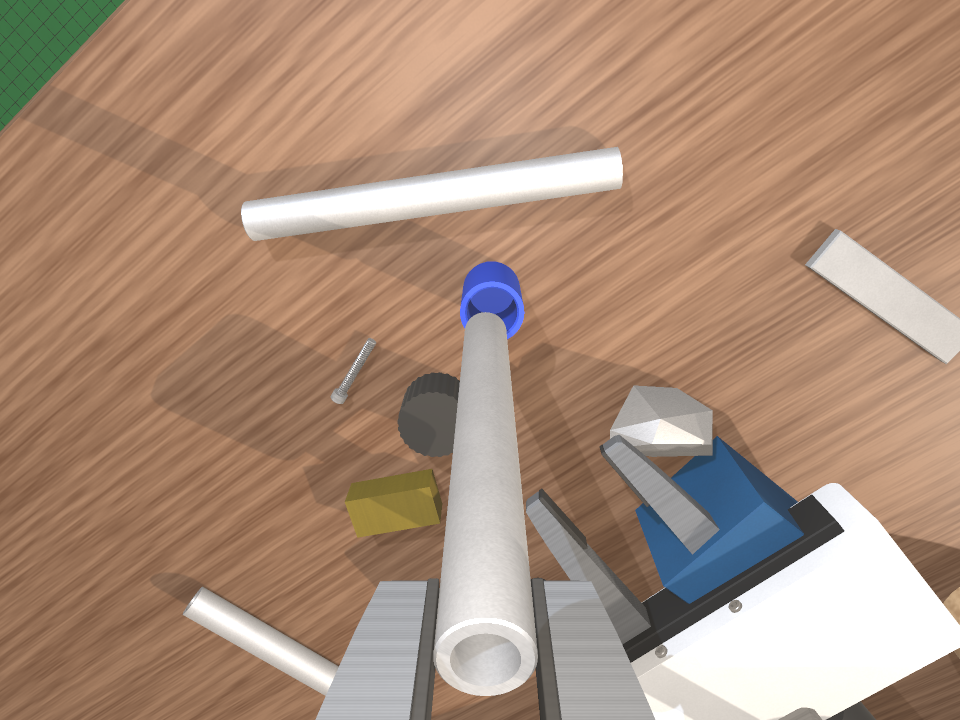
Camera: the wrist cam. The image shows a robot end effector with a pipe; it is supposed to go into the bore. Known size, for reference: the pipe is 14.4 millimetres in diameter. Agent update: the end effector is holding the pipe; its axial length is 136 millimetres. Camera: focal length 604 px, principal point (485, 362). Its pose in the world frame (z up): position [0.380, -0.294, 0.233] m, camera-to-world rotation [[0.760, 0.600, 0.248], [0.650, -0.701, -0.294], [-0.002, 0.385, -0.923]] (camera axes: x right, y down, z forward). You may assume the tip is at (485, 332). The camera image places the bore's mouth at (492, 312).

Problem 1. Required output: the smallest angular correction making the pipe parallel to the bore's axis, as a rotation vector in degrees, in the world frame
[0, 0, 0]
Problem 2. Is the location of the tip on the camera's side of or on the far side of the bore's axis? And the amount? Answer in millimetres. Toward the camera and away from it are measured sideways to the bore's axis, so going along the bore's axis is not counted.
5.0 mm to the far side
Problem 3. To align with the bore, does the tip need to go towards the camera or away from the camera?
Towards
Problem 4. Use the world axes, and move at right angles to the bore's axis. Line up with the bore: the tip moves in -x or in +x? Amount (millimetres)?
1.5 mm -x
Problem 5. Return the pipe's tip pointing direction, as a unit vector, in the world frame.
[0.00, -0.01, -1.00]
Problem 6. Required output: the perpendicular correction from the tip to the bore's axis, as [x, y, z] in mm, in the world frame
[-1.5, 5.3, 0.0]
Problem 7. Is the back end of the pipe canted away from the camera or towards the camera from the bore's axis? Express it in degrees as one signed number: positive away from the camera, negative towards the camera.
0
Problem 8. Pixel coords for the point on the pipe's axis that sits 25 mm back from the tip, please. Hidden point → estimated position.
(485, 359)
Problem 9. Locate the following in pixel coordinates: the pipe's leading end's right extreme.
(506, 332)
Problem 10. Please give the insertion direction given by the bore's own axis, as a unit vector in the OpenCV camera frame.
[0.00, -0.38, 0.92]
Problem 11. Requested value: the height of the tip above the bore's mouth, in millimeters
6.2
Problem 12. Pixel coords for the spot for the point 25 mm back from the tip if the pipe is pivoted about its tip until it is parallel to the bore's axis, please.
(485, 359)
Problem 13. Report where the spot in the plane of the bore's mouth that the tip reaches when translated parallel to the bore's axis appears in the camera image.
(485, 326)
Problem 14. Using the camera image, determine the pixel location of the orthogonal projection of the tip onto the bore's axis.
(492, 318)
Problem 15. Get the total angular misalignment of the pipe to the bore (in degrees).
0
